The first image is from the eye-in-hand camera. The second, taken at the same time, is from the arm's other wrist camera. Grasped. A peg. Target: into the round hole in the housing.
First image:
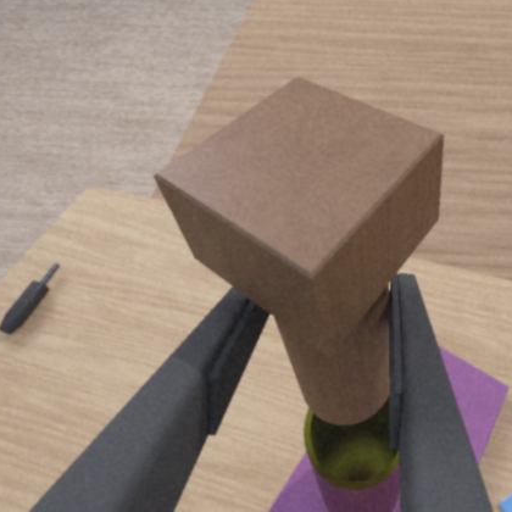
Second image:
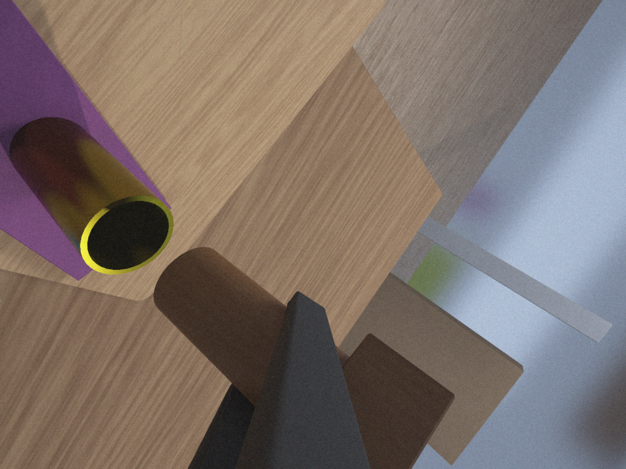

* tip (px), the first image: (346, 373)
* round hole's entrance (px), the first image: (356, 426)
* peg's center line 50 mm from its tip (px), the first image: (326, 270)
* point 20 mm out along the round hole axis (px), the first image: (354, 404)
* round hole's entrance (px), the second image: (131, 236)
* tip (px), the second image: (189, 280)
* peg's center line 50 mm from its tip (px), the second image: (300, 378)
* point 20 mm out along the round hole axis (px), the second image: (159, 267)
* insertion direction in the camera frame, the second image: [-0.71, -0.52, 0.47]
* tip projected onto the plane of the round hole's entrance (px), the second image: (144, 233)
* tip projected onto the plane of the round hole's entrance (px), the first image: (350, 410)
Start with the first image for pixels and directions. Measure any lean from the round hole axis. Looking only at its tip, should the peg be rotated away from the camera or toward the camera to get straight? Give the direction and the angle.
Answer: Away from the camera, 3°
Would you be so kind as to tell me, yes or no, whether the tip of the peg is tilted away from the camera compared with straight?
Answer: No
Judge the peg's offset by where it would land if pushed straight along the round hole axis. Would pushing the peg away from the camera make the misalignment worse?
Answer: Yes
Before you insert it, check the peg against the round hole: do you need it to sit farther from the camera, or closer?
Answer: Closer
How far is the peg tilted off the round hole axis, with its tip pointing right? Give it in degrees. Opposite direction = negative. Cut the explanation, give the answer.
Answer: +3
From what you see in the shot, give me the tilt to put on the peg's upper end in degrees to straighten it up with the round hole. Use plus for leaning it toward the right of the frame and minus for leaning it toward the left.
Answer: 3°
